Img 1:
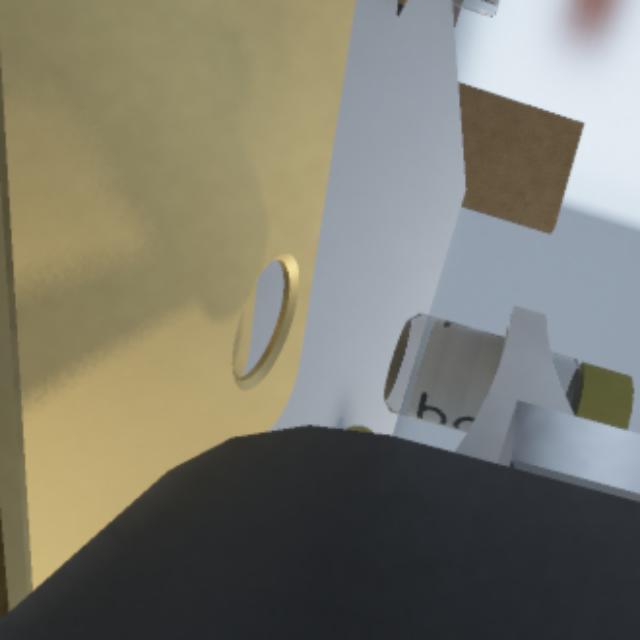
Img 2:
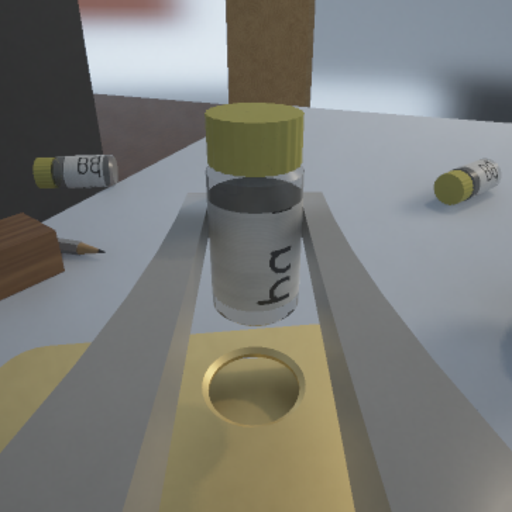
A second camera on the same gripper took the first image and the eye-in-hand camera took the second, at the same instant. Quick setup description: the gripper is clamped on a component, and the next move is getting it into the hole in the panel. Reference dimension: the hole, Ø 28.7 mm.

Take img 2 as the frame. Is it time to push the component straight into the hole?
Yes. It's lined up and straight, so slide it straight in.
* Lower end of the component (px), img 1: (397, 359)
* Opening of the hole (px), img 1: (268, 322)
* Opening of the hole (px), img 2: (254, 382)
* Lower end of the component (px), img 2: (255, 303)
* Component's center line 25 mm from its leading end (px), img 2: (255, 225)
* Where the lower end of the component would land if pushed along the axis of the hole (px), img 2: (256, 380)
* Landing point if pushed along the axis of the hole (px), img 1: (269, 323)
